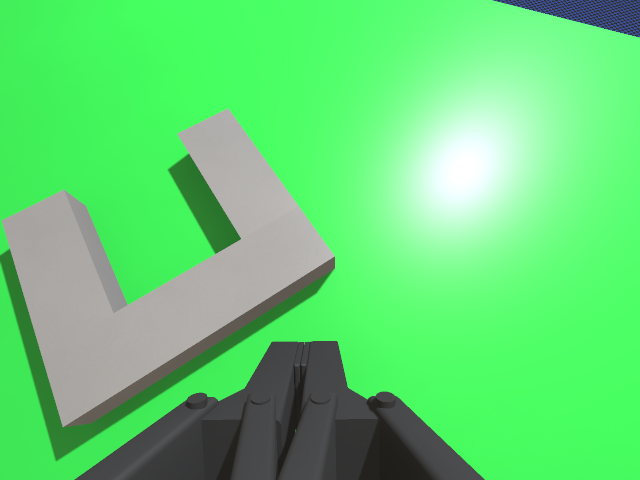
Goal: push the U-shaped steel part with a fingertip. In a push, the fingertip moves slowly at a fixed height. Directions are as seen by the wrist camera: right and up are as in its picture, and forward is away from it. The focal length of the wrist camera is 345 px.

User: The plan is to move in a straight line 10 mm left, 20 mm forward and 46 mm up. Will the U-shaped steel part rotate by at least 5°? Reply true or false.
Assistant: true
